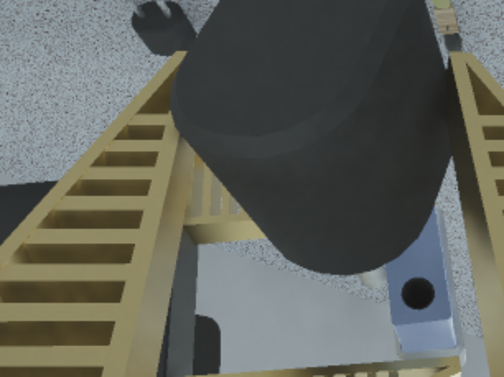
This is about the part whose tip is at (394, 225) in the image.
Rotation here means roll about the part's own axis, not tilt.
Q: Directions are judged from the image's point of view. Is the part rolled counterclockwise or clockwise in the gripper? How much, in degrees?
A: Clockwise, 24°
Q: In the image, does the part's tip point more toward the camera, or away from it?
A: Away
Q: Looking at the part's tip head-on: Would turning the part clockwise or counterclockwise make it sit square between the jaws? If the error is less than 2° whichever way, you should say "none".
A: Clockwise
